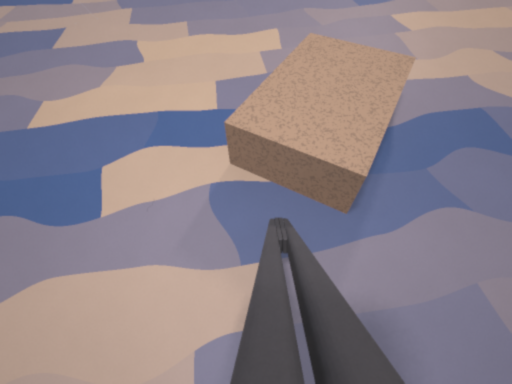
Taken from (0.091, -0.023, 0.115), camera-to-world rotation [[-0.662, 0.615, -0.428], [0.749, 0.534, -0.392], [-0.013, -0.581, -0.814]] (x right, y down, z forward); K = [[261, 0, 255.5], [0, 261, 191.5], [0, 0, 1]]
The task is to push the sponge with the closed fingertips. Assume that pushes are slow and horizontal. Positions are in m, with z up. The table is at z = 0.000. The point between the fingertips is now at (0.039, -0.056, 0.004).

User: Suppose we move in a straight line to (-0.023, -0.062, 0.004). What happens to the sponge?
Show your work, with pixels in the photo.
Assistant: The push goes from (278, 223) to (336, 147).
In the photo, it goes mostly up.
The center of mass is at (325, 108). Projected to the push's height, it's at (322, 123).
The push's line passes right of the center of mass.
Pushing up, right of the center of mass, turns it counterclockwise.
Answer: It slides, and turns counterclockwise by about 15° (seen from above).
